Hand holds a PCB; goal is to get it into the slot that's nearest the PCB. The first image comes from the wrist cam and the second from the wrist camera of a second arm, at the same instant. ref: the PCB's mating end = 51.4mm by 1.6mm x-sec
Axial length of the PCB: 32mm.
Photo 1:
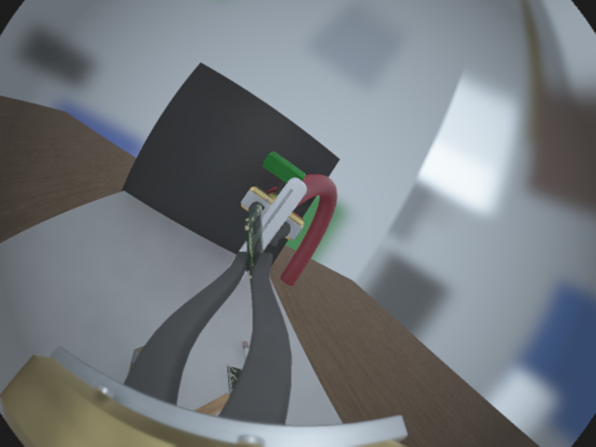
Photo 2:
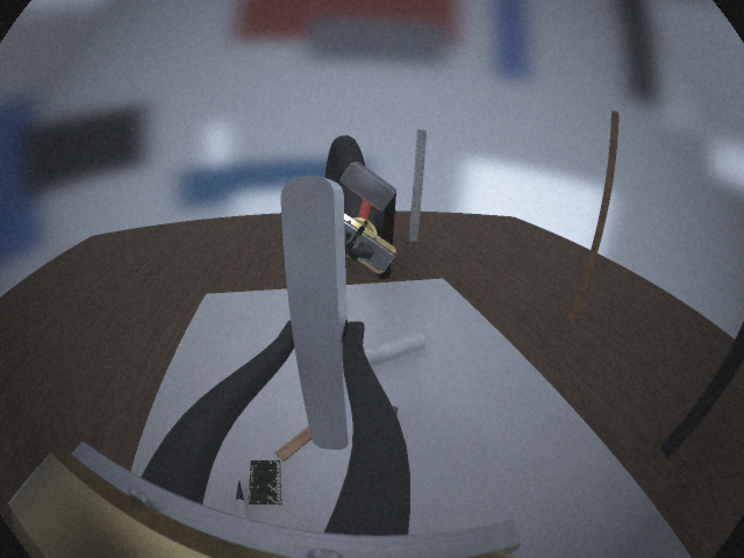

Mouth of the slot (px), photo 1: (275, 212)
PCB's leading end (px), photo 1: (261, 240)
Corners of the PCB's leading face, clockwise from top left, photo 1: (259, 203), (261, 203), (264, 273), (262, 272)
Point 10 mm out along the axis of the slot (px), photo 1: (274, 214)
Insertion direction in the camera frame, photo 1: [-0.02, -0.24, 0.97]
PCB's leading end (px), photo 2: (345, 252)
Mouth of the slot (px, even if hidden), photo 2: (330, 263)
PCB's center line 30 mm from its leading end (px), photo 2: (348, 249)
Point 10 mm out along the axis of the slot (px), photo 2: (334, 258)
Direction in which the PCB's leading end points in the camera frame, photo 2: [0.00, 0.16, -0.99]
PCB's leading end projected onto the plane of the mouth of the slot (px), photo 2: (329, 278)
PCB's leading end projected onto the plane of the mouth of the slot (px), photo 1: (271, 219)
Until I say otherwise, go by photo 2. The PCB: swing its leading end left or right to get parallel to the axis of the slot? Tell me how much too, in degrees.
Left, 1.2°
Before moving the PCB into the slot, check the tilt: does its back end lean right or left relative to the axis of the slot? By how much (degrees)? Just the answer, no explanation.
Left, 1.2°
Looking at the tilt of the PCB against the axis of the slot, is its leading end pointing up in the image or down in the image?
Up
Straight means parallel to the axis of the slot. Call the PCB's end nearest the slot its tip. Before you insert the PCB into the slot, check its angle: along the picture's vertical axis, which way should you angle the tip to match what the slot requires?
Down
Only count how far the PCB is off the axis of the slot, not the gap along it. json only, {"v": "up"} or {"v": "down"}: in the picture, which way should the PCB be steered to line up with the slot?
{"v": "up"}
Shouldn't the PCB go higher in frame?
Yes
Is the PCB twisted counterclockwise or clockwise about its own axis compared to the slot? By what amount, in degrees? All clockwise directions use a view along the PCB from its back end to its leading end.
Counterclockwise, 34.7°
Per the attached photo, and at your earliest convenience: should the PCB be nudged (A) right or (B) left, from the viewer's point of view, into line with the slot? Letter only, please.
A
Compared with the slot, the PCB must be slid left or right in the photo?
Right
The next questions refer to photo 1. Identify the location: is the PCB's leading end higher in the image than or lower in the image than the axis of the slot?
Lower
